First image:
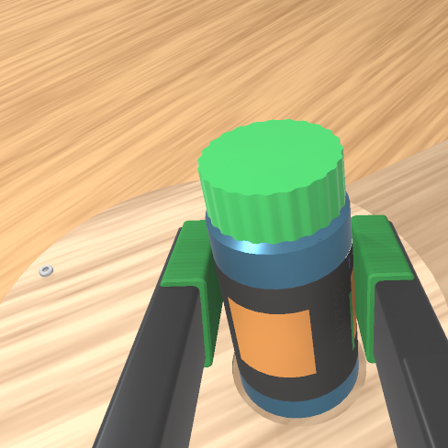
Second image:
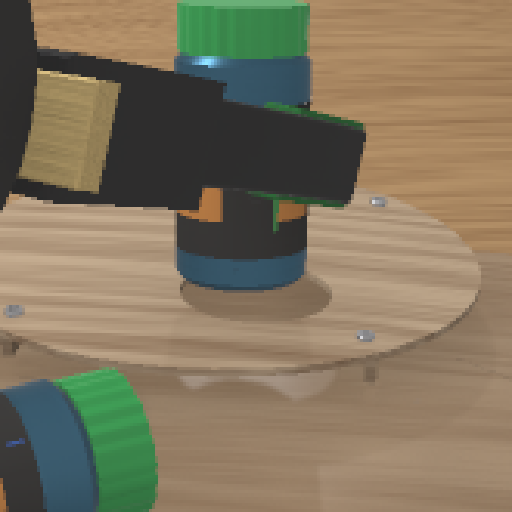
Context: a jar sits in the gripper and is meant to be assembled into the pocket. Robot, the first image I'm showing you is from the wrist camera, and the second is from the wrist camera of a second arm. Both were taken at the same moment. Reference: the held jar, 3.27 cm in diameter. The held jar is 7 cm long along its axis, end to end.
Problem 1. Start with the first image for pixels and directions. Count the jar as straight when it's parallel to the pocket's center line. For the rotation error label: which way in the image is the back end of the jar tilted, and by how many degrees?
Left, 5°
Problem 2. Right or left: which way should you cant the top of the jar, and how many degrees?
Right, 5 degrees
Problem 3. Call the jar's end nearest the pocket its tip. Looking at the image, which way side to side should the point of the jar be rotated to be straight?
Left
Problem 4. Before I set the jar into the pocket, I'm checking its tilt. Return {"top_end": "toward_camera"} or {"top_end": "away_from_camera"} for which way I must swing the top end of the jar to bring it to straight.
{"top_end": "toward_camera"}
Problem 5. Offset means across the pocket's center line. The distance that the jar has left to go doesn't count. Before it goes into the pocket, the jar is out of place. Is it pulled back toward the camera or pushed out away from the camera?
Pulled back
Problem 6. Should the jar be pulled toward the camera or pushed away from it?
pushed
